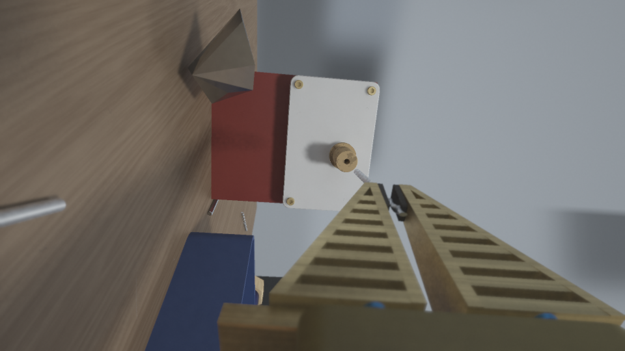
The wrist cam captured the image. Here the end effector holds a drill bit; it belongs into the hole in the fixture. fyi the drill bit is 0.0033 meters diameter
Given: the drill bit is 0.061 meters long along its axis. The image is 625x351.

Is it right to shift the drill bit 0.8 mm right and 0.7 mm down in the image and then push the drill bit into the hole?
Not yet. That move goes the wrong way. Swing the drill bit's tail end 5° left, pivoting on its leading end. Shift the drill bit 0.8 mm left and 0.7 mm down in the image. Then push it straight in.
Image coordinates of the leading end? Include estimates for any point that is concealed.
[356, 171]
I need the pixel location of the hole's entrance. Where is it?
[346, 161]
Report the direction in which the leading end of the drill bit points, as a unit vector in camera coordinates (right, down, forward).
[-0.13, -0.27, 0.95]
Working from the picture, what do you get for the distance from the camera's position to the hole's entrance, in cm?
20.4 cm
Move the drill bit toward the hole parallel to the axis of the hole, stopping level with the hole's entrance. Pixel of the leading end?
[348, 160]
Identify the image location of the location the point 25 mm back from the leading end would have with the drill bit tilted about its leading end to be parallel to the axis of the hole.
[366, 184]
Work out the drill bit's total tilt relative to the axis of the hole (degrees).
5
